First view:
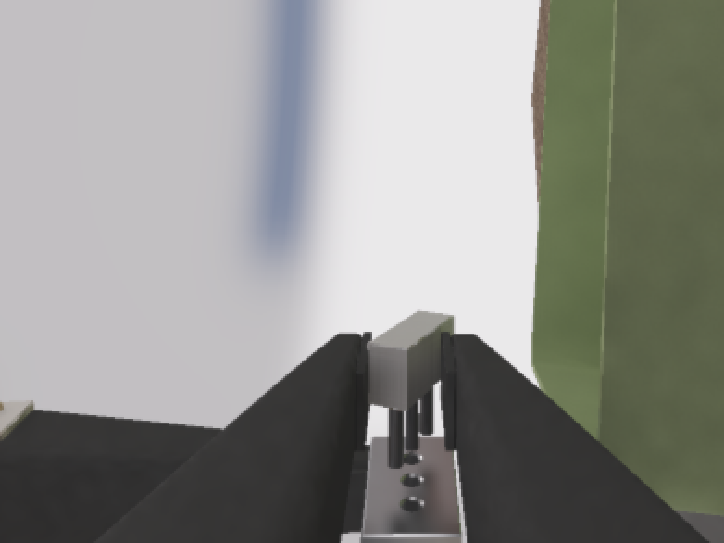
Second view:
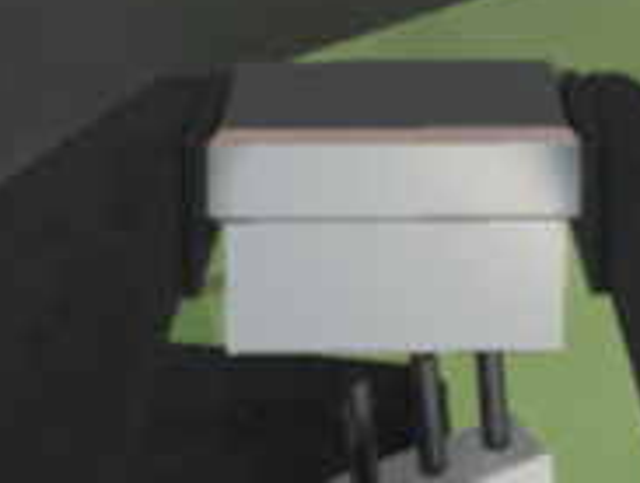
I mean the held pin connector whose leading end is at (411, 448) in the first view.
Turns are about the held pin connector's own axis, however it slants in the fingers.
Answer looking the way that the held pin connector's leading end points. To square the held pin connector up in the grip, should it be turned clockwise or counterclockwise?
counterclockwise
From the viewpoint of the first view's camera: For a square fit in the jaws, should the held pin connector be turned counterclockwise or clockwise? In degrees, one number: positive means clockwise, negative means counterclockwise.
-25
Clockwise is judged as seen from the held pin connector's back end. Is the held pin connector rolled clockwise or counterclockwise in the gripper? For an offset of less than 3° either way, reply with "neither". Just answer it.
clockwise
